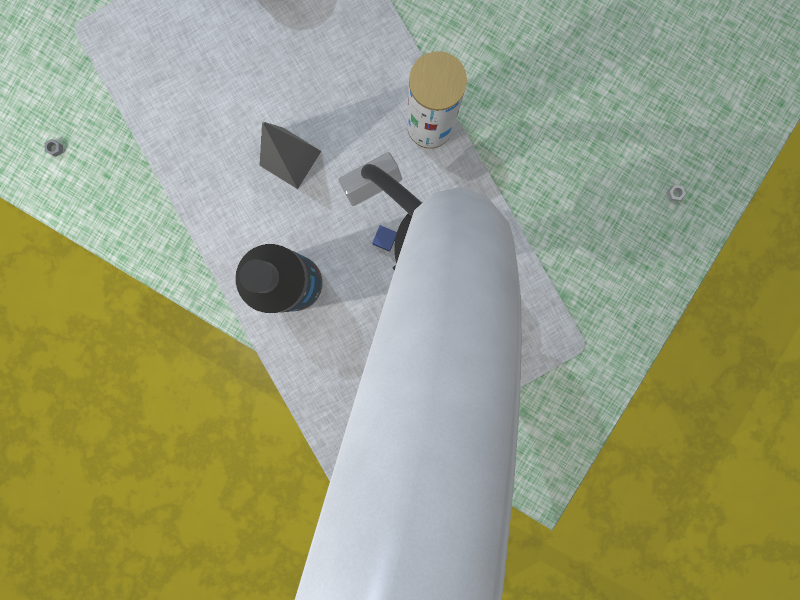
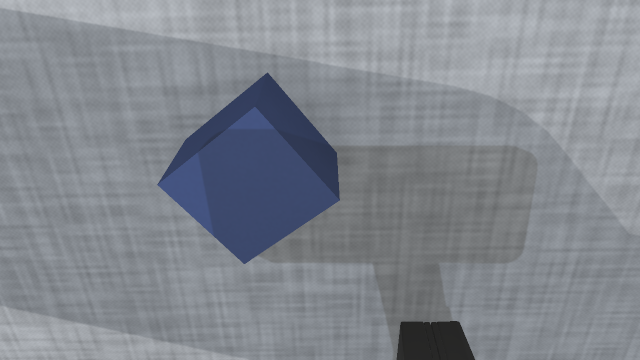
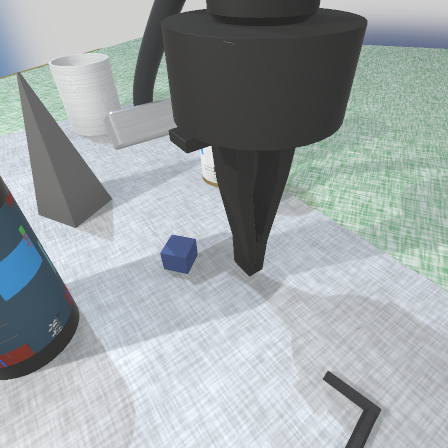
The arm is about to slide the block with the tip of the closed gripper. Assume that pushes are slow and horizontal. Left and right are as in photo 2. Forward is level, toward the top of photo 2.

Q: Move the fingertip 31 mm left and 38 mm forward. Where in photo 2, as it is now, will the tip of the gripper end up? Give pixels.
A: (280, 205)

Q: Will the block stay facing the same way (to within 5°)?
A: Yes
